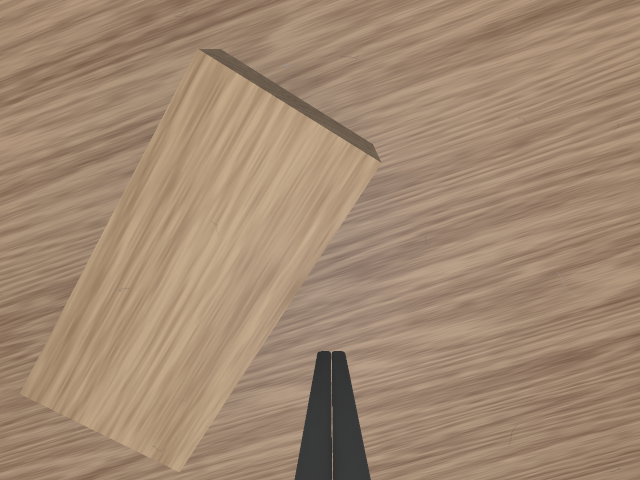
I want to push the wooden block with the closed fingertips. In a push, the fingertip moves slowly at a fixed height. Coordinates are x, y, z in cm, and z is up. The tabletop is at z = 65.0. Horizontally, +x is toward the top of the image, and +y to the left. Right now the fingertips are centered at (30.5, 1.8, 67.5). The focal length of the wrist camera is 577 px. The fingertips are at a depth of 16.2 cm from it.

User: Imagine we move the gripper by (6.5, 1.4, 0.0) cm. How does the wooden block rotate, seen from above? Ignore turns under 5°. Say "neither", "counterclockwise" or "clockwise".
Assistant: counterclockwise

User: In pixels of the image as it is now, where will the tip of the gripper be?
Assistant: (274, 127)

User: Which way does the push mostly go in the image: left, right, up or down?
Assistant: up

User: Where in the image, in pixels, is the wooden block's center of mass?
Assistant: (199, 266)
